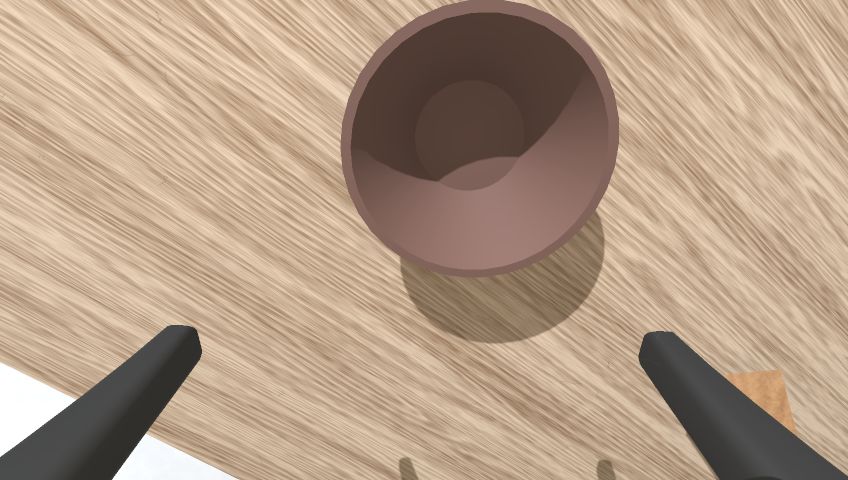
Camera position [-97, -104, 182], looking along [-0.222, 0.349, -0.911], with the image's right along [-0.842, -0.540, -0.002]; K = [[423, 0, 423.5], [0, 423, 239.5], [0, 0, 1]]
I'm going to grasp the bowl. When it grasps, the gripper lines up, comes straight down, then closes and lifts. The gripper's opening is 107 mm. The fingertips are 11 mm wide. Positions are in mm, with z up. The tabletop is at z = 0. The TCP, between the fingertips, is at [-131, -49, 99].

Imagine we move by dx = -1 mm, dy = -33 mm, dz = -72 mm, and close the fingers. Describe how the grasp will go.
It's held firmly, and lifts cleanly.

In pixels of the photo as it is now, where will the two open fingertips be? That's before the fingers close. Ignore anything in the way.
[327, 157] and [616, 161]

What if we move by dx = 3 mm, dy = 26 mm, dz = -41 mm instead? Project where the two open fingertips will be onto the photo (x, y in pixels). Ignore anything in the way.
[222, 313] and [527, 317]

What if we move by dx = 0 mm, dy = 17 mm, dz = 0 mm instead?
[176, 386] and [593, 391]

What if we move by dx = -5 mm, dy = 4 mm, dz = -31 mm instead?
[256, 294] and [597, 298]
